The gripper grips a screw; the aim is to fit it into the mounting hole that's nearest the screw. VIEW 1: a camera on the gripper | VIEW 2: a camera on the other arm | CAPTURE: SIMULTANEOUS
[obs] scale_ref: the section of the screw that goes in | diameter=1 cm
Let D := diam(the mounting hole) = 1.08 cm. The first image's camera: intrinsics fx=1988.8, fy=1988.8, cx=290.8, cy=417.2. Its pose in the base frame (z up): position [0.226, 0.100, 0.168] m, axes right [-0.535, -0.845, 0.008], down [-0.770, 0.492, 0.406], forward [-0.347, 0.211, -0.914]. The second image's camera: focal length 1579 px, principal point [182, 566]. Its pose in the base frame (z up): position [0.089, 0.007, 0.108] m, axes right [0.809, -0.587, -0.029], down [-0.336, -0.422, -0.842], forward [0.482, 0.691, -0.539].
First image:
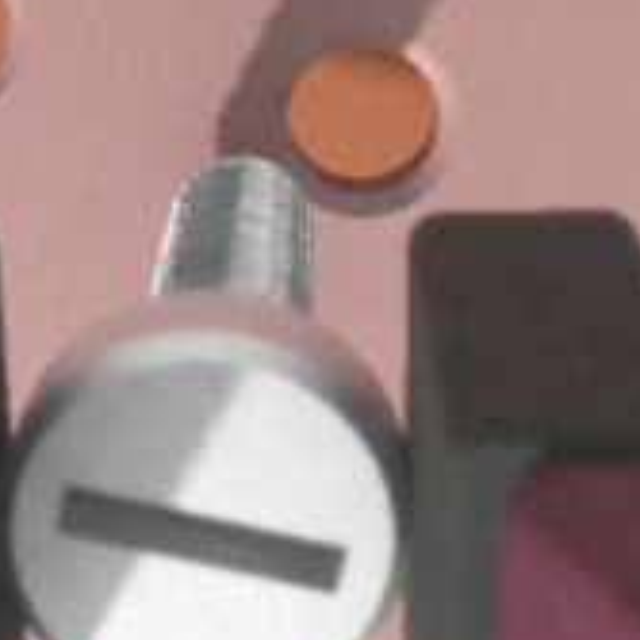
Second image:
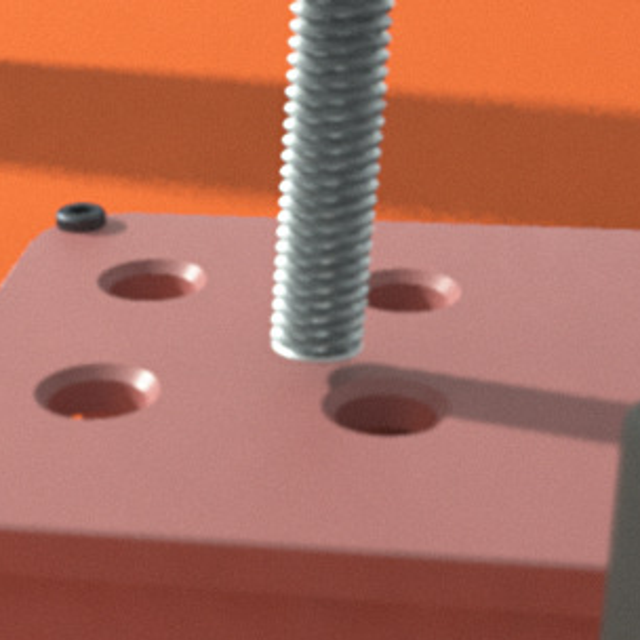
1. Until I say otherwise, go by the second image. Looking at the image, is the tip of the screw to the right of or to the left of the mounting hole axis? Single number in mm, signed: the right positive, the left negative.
-7.4
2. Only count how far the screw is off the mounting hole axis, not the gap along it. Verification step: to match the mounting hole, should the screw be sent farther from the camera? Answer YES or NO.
NO
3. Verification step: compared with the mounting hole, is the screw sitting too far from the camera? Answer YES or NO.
YES
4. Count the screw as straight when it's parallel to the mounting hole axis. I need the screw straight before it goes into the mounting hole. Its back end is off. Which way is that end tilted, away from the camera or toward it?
Away from the camera.
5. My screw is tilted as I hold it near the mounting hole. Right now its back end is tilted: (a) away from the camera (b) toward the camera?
a
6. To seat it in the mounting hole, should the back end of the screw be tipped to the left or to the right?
left
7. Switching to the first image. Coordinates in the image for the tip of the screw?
[242, 223]
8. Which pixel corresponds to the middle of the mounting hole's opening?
[364, 126]
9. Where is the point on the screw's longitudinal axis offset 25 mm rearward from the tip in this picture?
[228, 336]
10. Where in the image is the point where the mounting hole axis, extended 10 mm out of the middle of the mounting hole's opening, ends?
[370, 167]
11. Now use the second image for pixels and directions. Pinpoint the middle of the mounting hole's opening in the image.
[386, 406]
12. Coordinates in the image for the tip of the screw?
[317, 347]
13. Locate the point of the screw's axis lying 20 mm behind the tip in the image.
[330, 163]
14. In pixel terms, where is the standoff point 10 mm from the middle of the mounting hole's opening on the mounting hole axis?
[390, 316]
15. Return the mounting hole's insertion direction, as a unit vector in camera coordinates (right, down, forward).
[0.03, 0.84, 0.54]
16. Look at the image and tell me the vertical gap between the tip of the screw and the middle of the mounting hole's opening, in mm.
3.1 mm
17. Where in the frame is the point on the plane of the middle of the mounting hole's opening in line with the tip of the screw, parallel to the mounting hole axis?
[316, 373]
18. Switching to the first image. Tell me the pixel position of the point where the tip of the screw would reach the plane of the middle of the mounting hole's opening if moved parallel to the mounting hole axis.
[242, 209]
